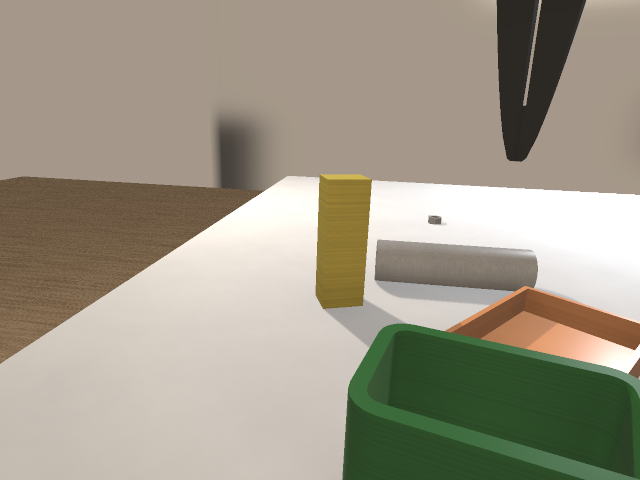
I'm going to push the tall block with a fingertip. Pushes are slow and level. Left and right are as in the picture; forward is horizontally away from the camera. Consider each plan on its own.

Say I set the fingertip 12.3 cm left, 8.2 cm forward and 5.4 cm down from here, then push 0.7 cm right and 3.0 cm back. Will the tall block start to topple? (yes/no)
yes

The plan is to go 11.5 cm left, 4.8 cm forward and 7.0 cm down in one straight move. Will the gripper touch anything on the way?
Yes
